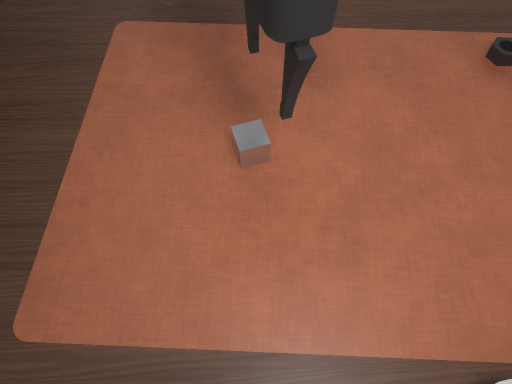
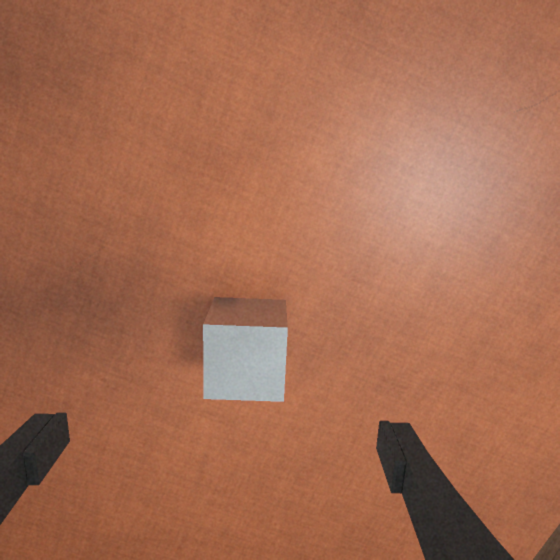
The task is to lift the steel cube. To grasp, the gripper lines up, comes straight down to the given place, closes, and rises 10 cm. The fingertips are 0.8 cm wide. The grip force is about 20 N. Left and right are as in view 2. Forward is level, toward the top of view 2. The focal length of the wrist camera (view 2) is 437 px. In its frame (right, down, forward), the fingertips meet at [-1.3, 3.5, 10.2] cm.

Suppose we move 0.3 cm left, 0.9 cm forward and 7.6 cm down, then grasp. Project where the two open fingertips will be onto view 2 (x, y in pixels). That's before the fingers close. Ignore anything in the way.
[145, 288] and [327, 293]

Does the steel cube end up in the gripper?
No

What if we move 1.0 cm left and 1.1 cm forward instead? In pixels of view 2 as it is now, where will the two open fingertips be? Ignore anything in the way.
[19, 383] and [337, 391]

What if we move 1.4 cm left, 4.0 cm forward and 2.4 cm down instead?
[35, 235] and [312, 244]

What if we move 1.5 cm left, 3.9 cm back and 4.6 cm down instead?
[101, 441] and [301, 446]

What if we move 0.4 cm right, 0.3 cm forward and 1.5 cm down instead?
[108, 383] and [381, 390]
